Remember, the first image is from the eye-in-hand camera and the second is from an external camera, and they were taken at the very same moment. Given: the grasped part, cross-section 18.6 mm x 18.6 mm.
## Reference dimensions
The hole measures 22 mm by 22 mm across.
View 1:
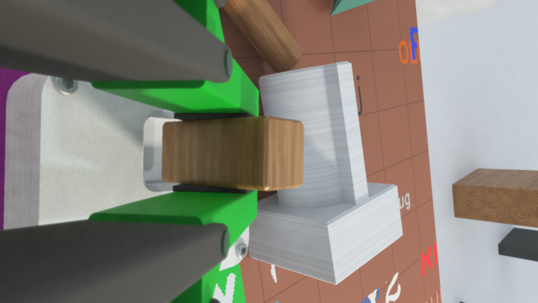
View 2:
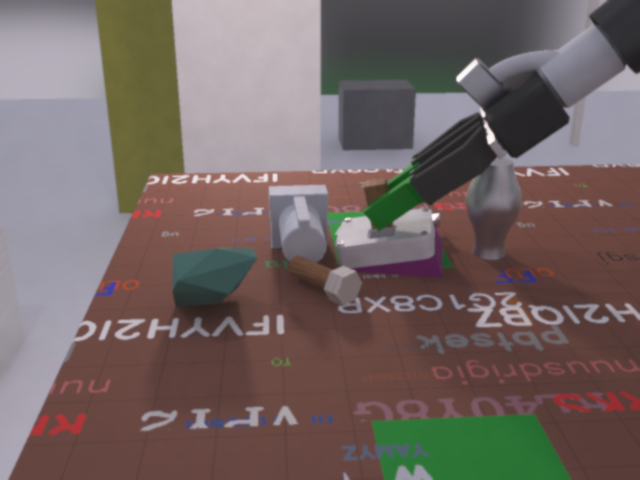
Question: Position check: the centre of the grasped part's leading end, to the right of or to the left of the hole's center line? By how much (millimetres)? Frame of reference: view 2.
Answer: 1.7 mm right
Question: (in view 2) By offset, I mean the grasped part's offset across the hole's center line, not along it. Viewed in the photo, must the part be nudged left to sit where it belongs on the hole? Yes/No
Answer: Yes
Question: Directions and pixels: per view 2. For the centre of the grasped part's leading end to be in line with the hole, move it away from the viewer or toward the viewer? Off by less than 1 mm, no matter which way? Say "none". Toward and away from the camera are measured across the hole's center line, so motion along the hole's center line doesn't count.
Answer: none
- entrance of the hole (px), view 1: (174, 151)
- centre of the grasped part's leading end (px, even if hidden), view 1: (183, 152)
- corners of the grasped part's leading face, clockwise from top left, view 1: (162, 123), (203, 127), (202, 177), (161, 180)
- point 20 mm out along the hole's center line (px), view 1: (219, 152)
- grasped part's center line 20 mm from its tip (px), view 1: (230, 152)
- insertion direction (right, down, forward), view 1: [-0.81, -0.01, 0.59]
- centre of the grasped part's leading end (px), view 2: (383, 225)
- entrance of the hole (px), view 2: (382, 231)
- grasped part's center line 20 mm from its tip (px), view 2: (378, 203)
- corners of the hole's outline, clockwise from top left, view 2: (370, 228), (395, 225), (394, 235), (368, 238)
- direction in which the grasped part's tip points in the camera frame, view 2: [0.20, 0.91, 0.36]
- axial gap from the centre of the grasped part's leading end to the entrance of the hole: 6.1 mm
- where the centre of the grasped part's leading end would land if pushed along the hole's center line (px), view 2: (384, 231)
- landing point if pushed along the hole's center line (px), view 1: (170, 152)
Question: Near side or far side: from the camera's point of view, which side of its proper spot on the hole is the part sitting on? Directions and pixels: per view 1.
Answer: Near side
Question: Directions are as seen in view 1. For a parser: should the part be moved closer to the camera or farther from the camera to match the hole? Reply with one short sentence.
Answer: It should be moved farther from the camera.
